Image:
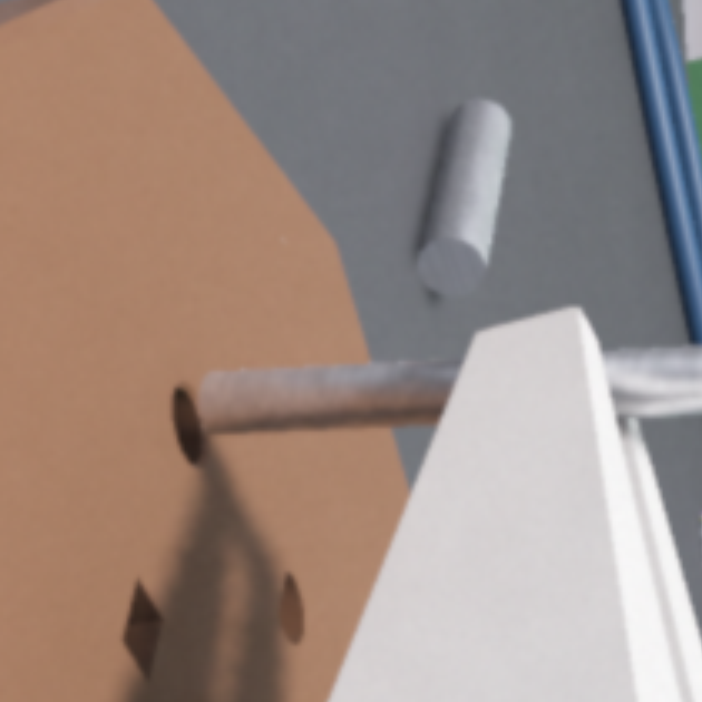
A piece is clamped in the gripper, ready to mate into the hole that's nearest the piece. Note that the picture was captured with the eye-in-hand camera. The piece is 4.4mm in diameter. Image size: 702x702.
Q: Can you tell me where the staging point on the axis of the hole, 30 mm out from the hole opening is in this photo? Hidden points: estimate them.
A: (599, 339)
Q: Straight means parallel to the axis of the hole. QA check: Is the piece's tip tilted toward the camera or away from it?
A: The tip is tilted 6° away from the camera.
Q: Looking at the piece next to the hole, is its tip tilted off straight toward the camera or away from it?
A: Its tip is tilted off away from the camera.
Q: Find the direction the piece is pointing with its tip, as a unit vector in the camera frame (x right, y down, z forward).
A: [-0.95, 0.04, 0.31]
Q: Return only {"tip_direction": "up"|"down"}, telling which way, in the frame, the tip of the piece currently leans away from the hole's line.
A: {"tip_direction": "up"}
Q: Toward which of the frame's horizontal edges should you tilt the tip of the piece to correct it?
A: Toward the bottom edge
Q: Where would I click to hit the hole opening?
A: (191, 425)
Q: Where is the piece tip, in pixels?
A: (213, 403)
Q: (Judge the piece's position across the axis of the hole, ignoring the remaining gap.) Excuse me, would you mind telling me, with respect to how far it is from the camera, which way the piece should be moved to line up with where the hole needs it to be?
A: Farther from the camera
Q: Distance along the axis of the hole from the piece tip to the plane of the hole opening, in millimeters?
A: 2.4 mm
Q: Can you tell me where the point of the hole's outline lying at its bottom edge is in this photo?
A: (199, 463)
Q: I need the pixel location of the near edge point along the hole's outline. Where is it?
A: (176, 428)
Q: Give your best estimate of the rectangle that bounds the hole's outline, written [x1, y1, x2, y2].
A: [174, 386, 207, 463]
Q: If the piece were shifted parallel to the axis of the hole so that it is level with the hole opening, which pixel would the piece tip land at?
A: (182, 410)
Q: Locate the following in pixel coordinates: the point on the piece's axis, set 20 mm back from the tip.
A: (482, 390)
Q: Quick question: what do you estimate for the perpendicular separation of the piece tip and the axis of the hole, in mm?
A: 1.6
